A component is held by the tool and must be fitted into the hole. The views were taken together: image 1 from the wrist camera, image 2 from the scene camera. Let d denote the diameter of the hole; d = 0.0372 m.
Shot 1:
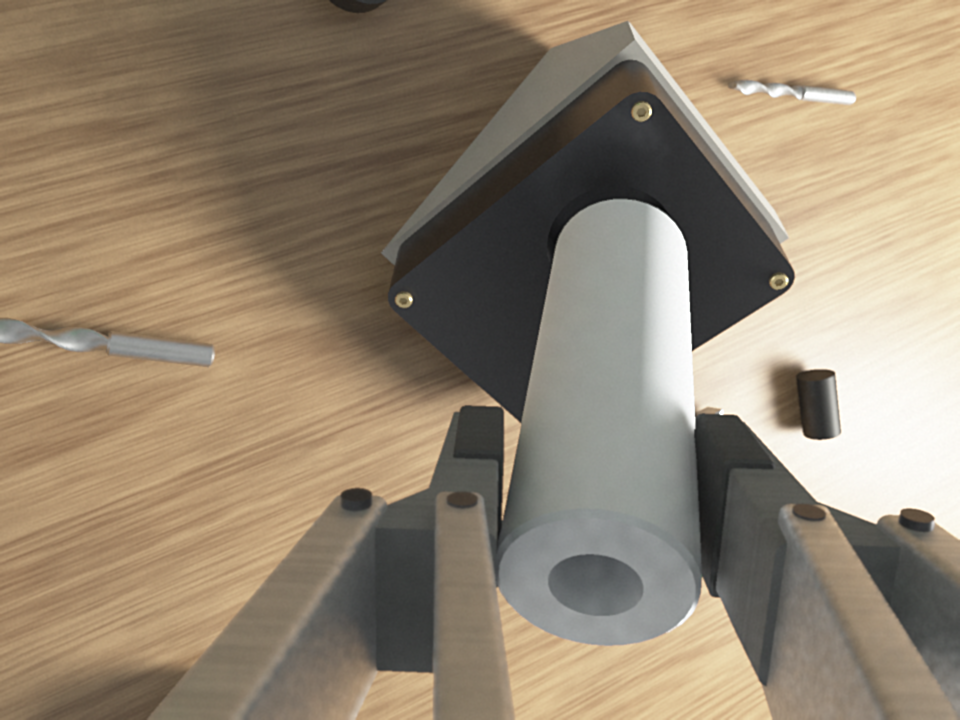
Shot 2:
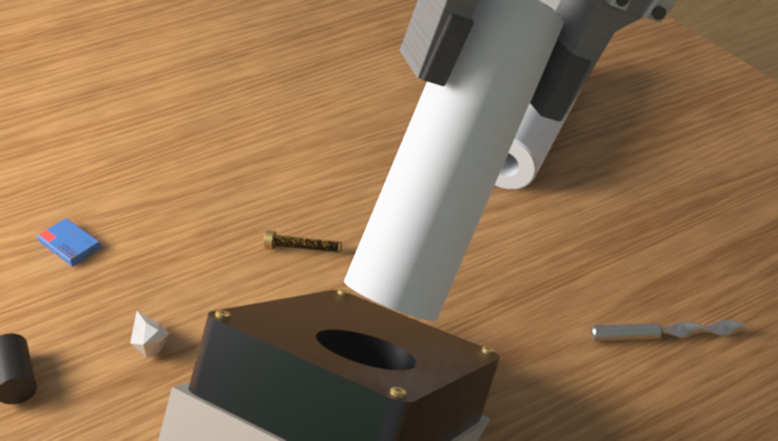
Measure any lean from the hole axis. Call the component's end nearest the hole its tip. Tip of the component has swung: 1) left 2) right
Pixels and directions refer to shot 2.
1
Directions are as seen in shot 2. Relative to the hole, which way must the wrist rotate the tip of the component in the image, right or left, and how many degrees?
Right, 6.4 degrees
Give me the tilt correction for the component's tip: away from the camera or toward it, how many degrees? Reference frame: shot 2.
Away from the camera, 4.1°
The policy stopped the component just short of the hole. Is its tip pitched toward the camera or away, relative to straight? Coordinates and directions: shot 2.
Its tip is pitched toward the camera.
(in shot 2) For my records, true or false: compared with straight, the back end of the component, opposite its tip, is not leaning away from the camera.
False
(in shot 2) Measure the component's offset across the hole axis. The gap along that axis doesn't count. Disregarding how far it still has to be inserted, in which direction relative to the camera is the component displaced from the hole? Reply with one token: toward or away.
toward
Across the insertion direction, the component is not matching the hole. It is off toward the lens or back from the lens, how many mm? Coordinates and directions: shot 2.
Toward the lens, 6.6 mm.
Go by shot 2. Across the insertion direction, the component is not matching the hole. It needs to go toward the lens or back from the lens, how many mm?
Back from the lens, 6.6 mm.
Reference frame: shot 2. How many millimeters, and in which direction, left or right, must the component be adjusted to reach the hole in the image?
3.3 mm, left
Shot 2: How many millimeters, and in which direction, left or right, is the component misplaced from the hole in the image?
3.3 mm, right
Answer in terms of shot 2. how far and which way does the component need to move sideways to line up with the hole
3.3 mm left
